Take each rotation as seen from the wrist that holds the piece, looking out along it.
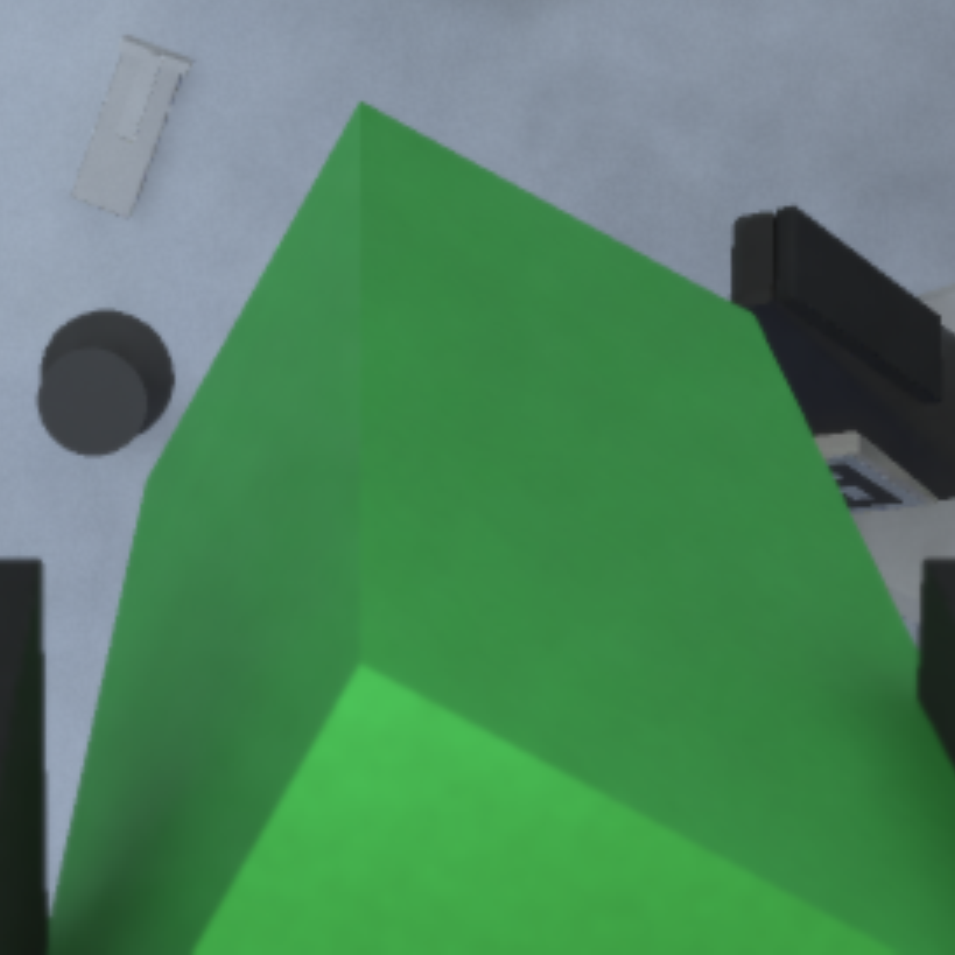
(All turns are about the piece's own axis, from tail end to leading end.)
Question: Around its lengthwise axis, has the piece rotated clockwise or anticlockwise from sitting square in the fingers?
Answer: Clockwise
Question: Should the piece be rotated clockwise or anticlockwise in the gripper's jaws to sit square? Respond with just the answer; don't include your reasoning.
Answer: Anticlockwise
